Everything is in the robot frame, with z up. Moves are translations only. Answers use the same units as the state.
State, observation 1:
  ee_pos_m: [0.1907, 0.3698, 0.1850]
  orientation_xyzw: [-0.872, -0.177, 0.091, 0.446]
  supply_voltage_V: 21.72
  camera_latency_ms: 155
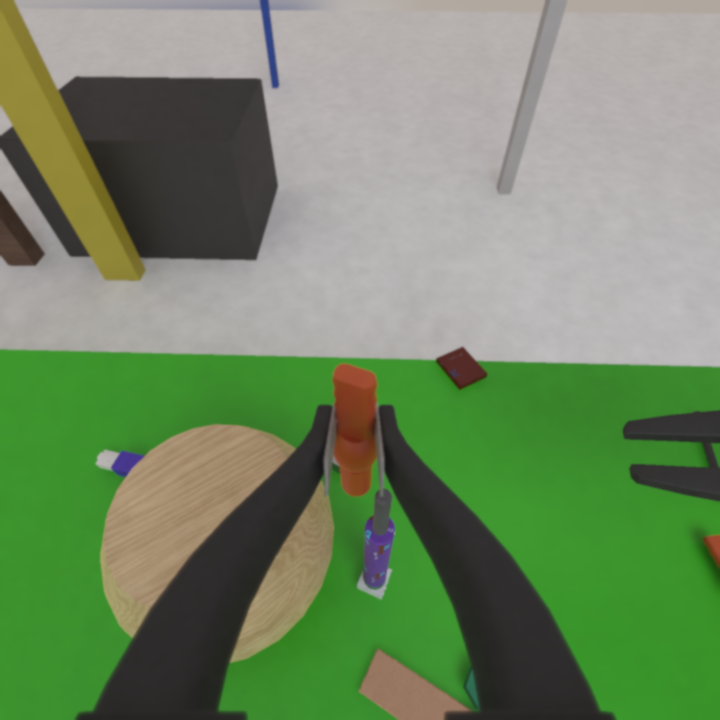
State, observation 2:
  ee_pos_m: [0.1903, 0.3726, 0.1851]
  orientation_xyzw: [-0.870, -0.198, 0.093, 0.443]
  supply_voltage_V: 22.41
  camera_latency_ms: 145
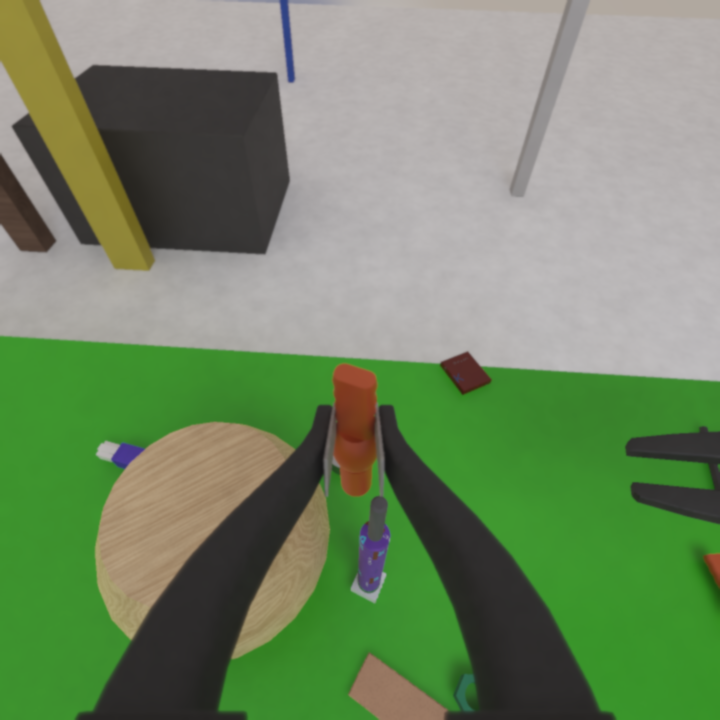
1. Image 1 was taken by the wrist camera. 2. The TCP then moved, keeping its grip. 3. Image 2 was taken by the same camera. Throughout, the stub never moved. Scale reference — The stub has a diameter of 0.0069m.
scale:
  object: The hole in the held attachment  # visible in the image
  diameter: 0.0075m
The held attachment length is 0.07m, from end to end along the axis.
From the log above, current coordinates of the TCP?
[0.1903, 0.3726, 0.1851]
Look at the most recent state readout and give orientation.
[-0.870, -0.198, 0.093, 0.443]
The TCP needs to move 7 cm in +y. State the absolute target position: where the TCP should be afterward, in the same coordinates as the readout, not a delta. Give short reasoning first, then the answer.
Now at [0.1903, 0.3726, 0.1851]
Move by [0.0000, 0.0700, 0.0000]
x: 0.1903 + 0.0000 = 0.1903
y: 0.3726 + 0.0700 = 0.4426
z: 0.1851 + 0.0000 = 0.1851
So: [0.1903, 0.4426, 0.1851]
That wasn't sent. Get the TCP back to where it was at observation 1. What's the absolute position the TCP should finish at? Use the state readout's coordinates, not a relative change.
[0.1907, 0.3698, 0.1850]
